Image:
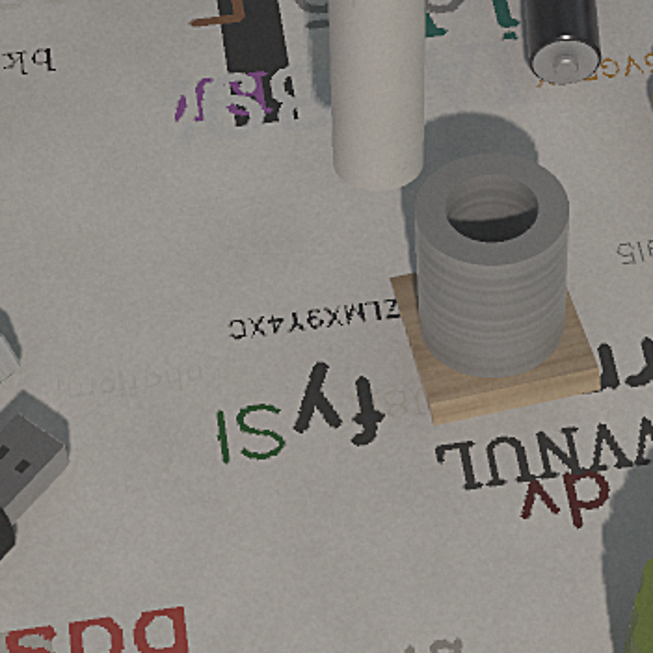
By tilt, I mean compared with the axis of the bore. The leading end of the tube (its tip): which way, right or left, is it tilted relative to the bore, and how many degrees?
Left, 2°
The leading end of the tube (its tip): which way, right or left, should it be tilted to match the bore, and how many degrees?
Right, 2°
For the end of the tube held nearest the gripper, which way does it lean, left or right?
right
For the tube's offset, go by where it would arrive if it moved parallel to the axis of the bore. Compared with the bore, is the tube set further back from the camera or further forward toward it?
Further forward
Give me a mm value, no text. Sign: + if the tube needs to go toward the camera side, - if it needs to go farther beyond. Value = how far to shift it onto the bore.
-5.0
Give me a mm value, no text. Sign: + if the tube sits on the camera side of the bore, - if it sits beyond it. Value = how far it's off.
5.0
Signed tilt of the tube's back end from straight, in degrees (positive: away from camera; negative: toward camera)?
+5°
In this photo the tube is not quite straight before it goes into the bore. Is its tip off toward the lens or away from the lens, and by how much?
Toward the lens, 5°
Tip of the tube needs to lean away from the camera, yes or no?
Yes
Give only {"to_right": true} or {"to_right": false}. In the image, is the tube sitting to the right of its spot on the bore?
{"to_right": false}
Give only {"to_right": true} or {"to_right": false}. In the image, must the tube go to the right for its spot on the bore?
{"to_right": true}
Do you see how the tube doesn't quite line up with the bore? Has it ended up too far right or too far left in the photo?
It's ended up too far left.
